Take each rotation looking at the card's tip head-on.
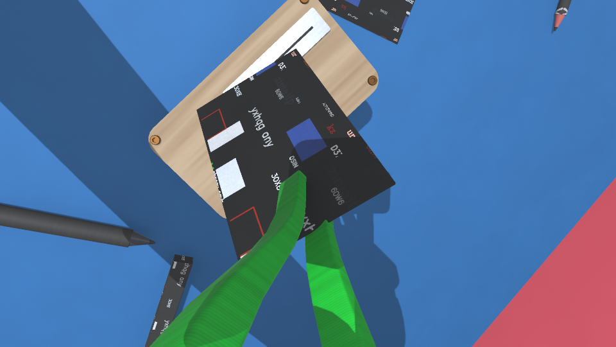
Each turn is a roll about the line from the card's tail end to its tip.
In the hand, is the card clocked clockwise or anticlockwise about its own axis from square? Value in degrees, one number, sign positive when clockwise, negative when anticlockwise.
-13.6
